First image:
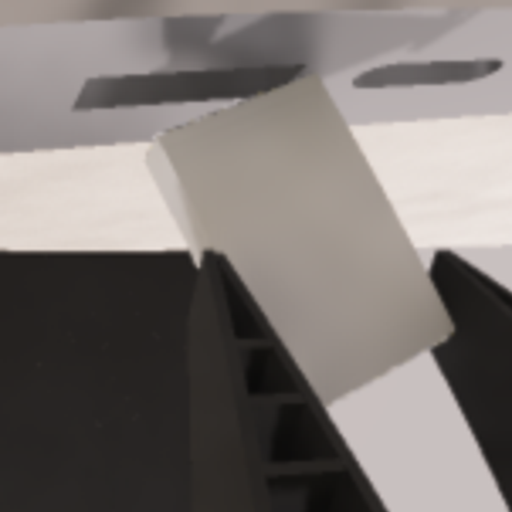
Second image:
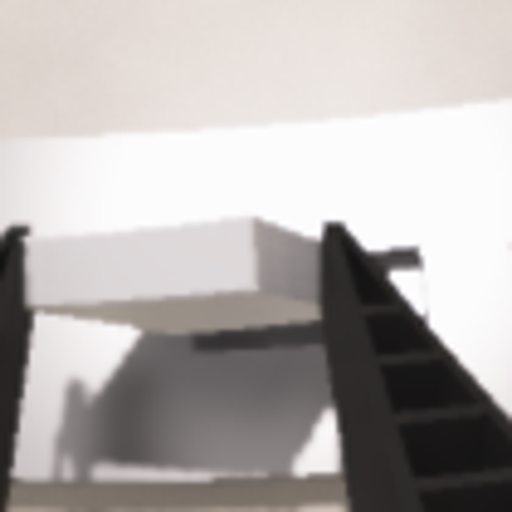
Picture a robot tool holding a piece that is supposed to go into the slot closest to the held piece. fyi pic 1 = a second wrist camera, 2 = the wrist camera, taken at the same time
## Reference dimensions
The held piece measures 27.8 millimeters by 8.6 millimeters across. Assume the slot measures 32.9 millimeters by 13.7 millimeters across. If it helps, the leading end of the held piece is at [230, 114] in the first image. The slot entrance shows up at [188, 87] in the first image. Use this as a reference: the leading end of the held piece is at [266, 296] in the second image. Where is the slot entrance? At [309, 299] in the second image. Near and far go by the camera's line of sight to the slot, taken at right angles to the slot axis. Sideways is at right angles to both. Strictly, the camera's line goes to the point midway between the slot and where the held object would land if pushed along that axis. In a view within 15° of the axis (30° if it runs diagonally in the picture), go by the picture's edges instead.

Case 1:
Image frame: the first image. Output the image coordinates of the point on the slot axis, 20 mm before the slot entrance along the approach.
[211, 222]
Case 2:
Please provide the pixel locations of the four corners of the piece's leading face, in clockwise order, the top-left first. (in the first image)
[157, 134], [312, 72], [294, 96], [145, 156]
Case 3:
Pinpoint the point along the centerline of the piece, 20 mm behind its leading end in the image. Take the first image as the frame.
[296, 235]
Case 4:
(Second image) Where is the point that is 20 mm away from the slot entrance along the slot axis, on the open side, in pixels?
[304, 264]
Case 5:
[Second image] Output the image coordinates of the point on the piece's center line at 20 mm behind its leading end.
[212, 284]
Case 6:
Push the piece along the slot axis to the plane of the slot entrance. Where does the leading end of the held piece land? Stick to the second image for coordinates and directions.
[268, 303]
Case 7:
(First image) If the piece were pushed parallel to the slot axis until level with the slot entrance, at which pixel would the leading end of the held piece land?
[225, 84]
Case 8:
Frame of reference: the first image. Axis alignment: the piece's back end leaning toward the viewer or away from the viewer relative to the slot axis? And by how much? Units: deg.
1° toward
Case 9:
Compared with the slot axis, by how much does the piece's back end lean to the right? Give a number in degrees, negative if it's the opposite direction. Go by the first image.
18
